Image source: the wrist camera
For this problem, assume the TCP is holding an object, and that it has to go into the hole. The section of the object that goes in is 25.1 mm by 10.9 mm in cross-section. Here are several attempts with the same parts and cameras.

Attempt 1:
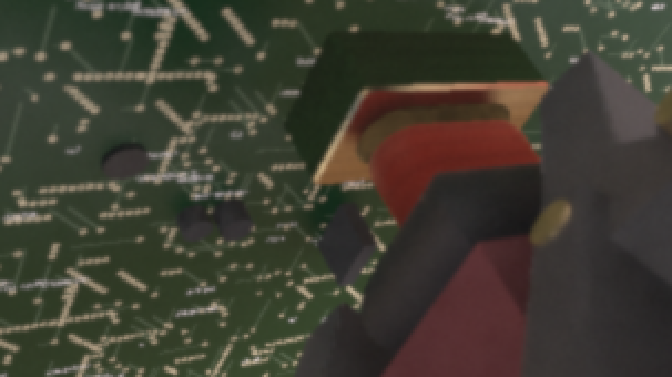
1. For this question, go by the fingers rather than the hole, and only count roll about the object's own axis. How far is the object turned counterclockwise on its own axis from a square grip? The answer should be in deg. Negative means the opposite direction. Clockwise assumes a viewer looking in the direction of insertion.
16.1
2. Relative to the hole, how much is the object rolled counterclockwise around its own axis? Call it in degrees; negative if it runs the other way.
0.0
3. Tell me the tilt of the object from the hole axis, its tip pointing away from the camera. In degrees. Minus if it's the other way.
0.0
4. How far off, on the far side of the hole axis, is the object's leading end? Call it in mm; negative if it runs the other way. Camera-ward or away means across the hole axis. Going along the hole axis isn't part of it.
0.1
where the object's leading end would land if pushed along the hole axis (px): (436, 134)

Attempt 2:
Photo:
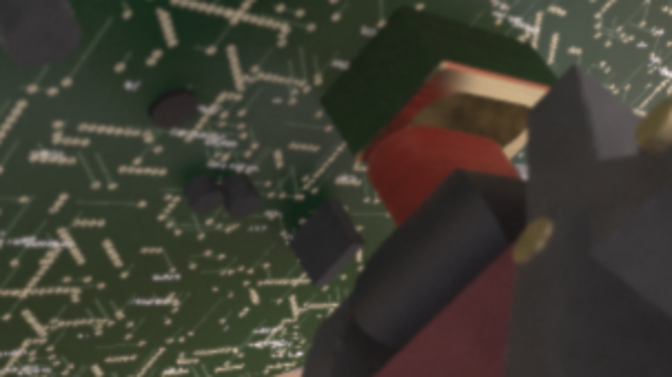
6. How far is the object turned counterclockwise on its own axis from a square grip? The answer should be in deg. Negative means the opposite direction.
0.0
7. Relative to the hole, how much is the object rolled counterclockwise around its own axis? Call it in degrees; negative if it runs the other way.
0.0
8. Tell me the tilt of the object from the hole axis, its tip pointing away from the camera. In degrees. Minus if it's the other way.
2.1
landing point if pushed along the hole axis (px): (431, 153)

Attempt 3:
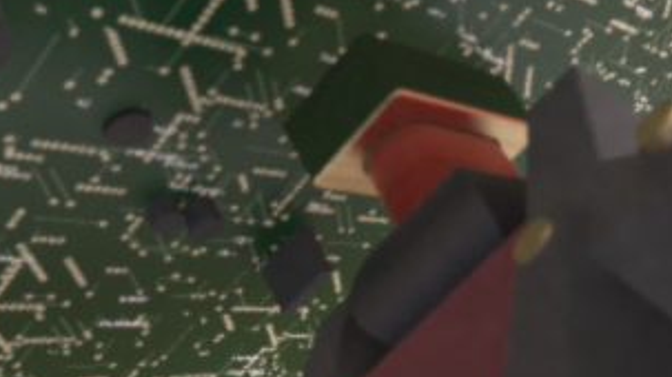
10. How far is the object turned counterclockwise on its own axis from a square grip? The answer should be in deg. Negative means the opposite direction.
0.0
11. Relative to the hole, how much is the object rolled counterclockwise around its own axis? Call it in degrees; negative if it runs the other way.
0.0
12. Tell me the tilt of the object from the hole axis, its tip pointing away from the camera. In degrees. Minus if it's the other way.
0.0
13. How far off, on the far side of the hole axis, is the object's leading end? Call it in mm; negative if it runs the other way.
0.0
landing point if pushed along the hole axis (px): (434, 156)

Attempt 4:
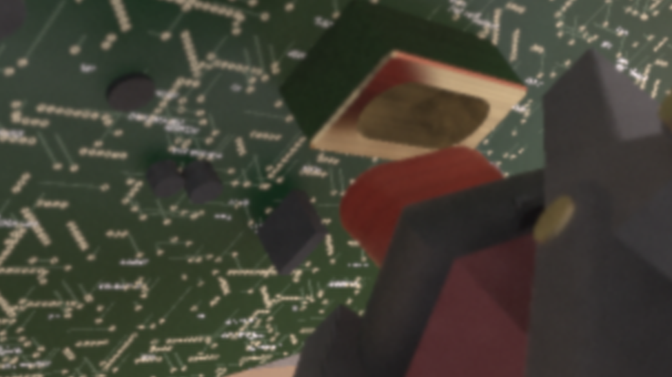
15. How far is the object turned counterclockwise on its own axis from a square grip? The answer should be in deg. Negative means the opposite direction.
19.0
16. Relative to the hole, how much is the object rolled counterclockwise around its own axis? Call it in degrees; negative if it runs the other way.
19.1
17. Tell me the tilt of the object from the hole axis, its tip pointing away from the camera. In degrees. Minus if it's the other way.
4.5
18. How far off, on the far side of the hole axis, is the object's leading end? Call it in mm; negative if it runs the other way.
0.1
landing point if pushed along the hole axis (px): (385, 145)

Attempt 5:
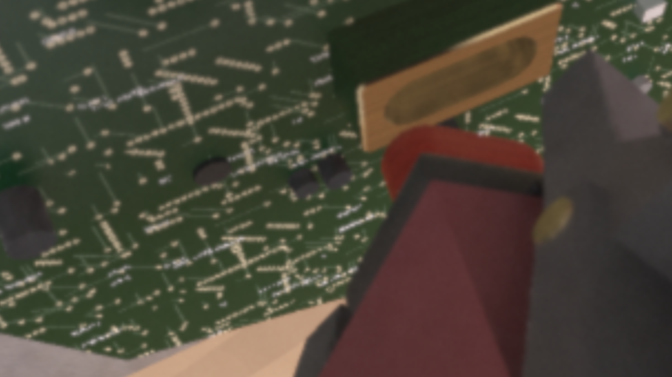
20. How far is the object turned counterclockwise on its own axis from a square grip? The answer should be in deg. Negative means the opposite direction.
14.4
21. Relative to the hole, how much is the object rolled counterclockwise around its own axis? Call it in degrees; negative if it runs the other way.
-31.6
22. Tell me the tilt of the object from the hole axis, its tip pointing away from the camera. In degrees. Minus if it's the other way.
19.3
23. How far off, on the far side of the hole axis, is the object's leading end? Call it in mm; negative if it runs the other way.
-1.8
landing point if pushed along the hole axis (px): (424, 98)

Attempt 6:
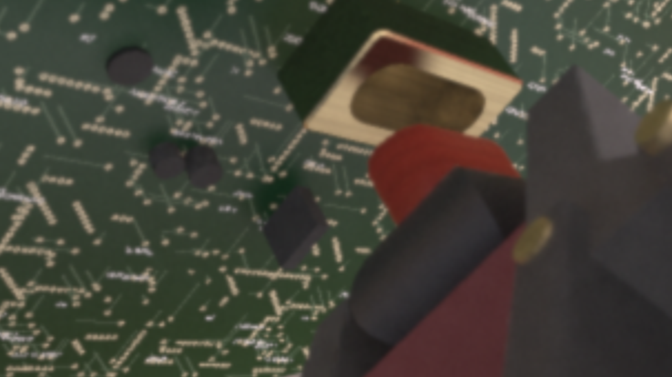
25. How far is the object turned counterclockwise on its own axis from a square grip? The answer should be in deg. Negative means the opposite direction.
0.0
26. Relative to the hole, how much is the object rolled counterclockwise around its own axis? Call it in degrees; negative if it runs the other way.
0.0
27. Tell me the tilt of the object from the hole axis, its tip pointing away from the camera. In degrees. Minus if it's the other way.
-3.8
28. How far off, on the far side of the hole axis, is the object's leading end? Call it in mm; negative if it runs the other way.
-2.9
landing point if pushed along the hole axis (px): (401, 104)
